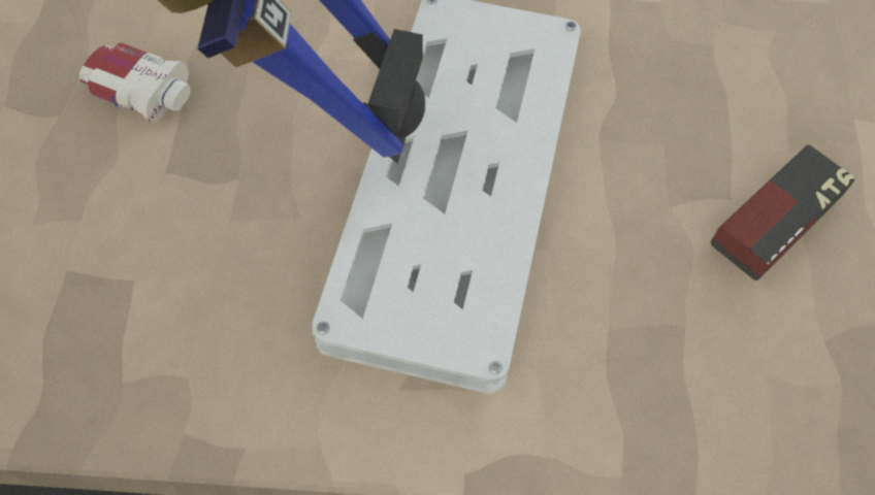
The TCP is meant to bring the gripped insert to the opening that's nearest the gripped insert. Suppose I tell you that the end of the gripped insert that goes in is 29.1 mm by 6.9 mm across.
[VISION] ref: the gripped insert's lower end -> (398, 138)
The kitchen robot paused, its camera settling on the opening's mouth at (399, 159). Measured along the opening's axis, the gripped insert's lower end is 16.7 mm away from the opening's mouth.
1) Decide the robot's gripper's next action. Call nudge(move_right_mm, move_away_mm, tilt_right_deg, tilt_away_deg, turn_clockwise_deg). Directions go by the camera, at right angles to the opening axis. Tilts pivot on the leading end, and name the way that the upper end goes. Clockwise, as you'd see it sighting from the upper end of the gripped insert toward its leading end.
nudge(0.0, 0.0, 0, 0, 0)
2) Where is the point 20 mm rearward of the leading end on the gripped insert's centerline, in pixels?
(397, 112)
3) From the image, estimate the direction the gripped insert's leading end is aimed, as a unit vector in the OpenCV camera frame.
[-0.02, 0.49, 0.87]
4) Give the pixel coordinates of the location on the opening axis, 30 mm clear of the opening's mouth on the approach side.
(397, 121)
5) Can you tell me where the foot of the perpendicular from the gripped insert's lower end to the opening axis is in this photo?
(398, 138)
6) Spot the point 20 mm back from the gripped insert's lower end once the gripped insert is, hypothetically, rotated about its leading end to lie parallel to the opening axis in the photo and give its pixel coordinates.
(397, 112)
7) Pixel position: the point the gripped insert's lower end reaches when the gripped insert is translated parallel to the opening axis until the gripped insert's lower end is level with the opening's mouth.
(399, 159)
